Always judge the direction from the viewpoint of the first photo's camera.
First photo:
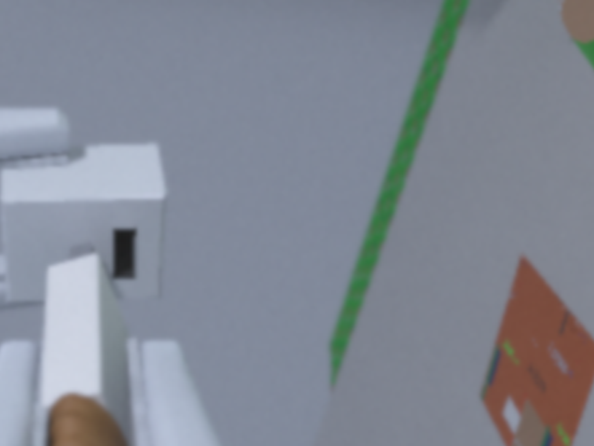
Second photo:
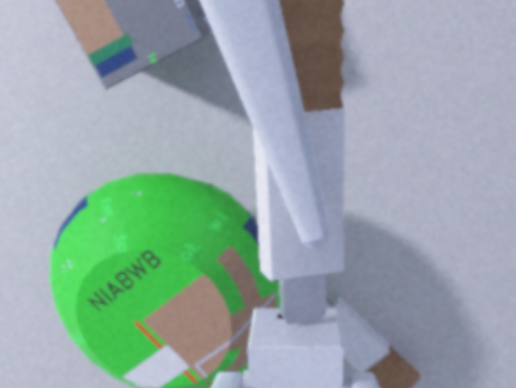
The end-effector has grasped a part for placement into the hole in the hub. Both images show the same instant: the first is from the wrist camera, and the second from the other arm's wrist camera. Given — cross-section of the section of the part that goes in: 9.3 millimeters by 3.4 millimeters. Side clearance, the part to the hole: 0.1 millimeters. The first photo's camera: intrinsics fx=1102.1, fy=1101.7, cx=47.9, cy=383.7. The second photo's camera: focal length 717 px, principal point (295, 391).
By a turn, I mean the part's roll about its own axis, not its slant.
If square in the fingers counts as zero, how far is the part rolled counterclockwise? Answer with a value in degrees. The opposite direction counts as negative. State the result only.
18
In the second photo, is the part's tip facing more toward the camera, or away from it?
Away
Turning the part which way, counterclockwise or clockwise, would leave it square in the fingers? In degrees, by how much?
Clockwise, 18°
